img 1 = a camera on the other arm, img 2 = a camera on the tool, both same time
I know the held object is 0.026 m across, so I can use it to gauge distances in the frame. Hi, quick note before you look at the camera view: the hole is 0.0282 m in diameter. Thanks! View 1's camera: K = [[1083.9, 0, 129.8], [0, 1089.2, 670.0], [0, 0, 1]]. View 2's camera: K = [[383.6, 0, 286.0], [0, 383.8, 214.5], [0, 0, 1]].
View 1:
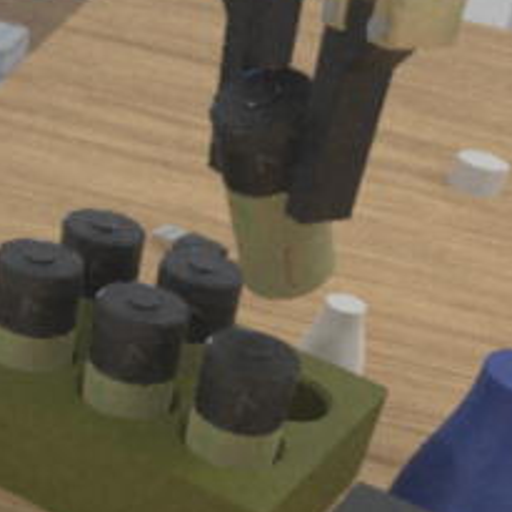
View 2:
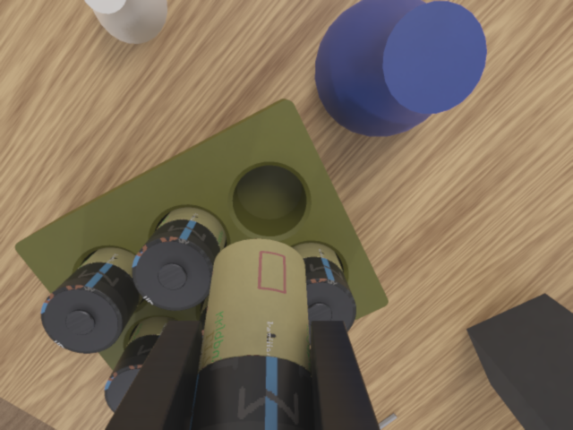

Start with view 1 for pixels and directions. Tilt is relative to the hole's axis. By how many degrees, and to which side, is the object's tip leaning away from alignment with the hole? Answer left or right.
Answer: 20 degrees, right

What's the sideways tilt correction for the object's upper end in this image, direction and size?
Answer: Right, 20°

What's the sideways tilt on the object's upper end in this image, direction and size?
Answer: Left, 20°

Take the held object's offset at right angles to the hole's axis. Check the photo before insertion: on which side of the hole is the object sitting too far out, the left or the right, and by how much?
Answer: The left, 8 mm

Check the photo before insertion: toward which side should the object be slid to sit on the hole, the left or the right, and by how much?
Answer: The right, 8 mm

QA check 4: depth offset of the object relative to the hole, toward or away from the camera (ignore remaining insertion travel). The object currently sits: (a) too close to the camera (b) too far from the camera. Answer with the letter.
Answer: a

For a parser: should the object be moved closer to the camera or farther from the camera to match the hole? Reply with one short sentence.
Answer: It should be moved farther from the camera.

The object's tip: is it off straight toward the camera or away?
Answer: Away, by 19°.

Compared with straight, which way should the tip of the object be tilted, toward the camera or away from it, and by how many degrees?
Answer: Toward the camera, 19°

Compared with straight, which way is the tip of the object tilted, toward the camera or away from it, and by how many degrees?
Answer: Away from the camera, 19°
